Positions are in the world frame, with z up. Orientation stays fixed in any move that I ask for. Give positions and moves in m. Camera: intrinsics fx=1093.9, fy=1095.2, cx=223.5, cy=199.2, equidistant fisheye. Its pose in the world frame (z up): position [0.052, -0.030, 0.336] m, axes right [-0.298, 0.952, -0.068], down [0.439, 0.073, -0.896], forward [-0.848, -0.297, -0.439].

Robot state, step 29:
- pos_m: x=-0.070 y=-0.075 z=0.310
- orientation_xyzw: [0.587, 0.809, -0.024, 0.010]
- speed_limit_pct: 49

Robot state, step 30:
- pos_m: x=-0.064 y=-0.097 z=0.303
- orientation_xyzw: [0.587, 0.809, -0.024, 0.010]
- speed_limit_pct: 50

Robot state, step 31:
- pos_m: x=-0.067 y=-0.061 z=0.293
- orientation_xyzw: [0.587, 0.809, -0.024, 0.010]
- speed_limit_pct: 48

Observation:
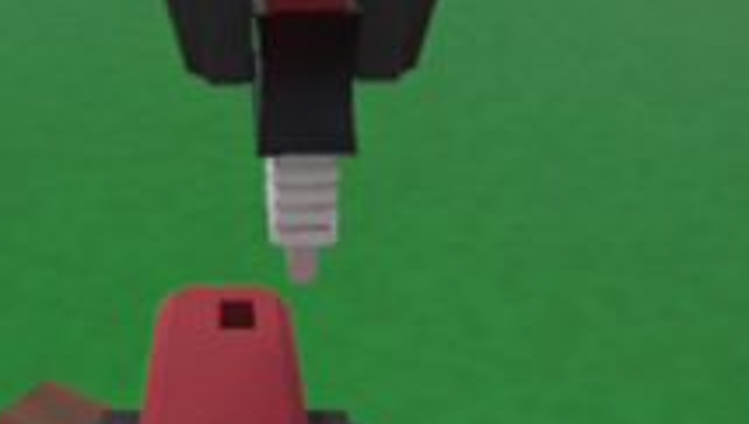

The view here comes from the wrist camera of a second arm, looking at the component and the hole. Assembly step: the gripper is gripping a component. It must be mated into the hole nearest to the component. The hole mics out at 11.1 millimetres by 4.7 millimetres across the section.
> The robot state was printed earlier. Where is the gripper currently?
x=-0.067 y=-0.061 z=0.293

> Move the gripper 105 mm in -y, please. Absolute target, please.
x=-0.067 y=-0.166 z=0.293
